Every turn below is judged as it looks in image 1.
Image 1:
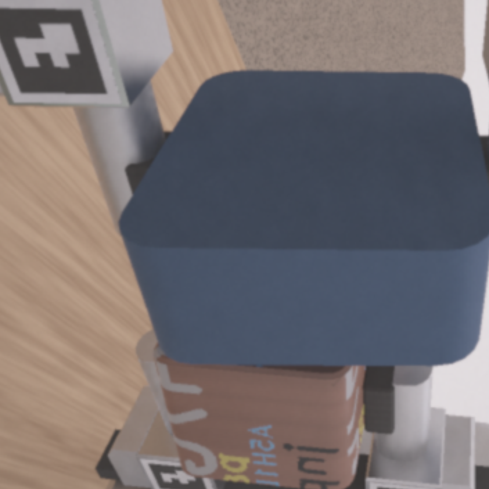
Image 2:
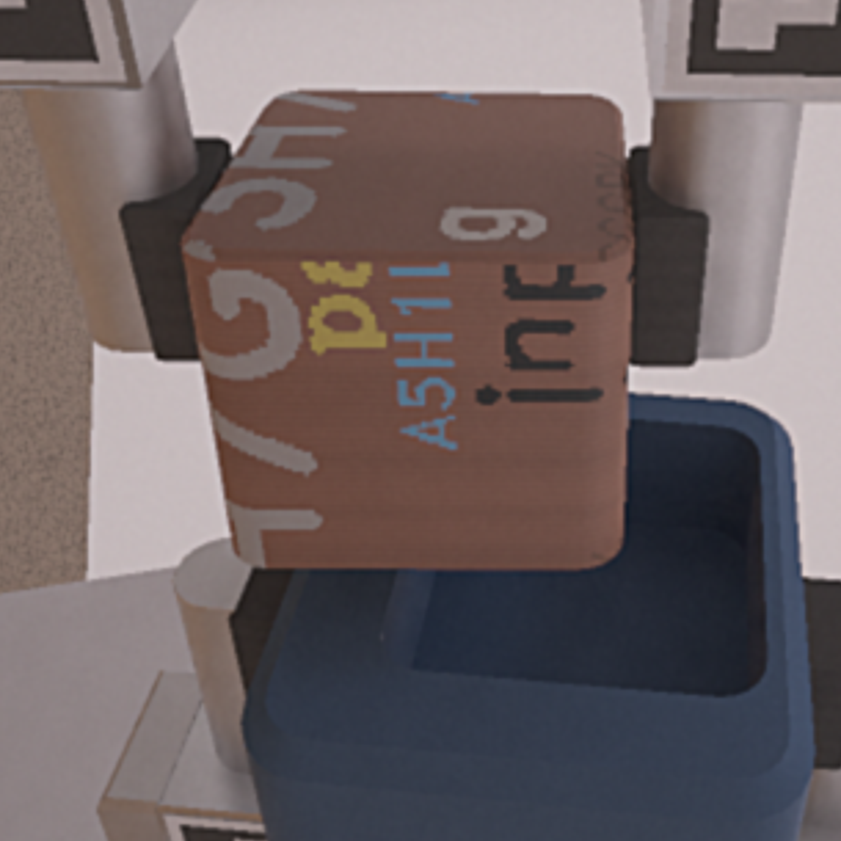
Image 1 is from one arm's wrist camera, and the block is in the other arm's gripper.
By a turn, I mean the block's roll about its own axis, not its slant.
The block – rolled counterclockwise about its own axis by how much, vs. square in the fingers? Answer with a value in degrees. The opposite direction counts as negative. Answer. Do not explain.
0
